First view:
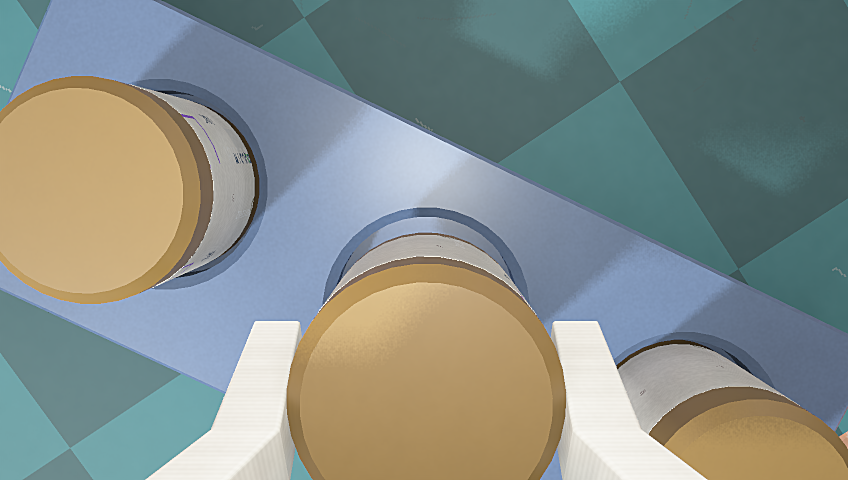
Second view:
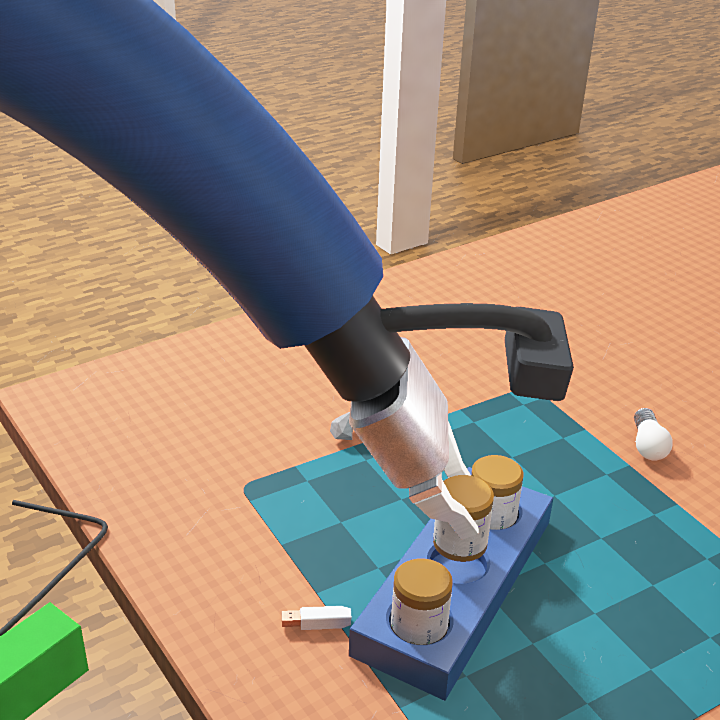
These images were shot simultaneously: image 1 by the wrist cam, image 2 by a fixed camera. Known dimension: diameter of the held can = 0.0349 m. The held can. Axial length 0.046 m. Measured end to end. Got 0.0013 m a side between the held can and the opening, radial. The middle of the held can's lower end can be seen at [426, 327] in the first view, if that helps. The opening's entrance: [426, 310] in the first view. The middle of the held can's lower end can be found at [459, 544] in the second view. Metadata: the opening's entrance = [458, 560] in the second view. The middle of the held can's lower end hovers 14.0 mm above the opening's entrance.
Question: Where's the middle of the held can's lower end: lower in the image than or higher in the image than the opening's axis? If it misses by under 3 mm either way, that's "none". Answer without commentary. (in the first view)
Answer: none
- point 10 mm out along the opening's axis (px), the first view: [426, 321]
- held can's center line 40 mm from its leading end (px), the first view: [426, 393]
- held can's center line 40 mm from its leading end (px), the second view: [465, 497]
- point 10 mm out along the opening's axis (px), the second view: [459, 549]
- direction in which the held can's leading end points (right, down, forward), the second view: [-0.03, 0.83, 0.55]
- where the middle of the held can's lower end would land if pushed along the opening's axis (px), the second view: [458, 560]
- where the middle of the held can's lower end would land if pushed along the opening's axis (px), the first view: [426, 312]
